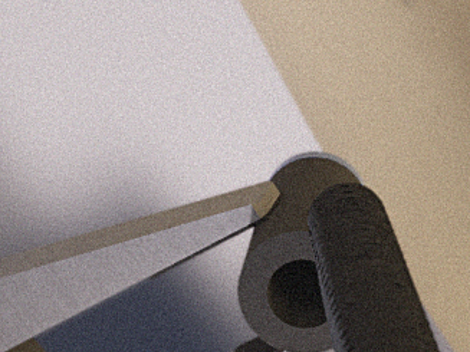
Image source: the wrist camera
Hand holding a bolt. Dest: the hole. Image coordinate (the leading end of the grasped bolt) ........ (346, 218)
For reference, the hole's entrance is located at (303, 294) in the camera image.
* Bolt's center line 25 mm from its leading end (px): (362, 273)
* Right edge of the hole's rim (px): (340, 298)
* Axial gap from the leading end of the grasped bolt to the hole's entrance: 22.5 mm
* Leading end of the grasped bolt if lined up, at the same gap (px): (298, 334)
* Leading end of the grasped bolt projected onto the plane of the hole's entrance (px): (348, 187)
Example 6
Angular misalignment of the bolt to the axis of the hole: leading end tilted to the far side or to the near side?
Near side
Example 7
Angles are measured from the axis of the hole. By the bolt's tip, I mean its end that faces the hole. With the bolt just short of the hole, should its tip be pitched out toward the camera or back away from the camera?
Back away from the camera
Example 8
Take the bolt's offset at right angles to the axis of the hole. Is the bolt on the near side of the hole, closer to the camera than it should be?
Yes
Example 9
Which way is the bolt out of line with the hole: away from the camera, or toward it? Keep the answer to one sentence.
It is out of line toward the camera.
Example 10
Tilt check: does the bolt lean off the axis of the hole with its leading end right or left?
Left
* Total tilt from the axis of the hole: 9°
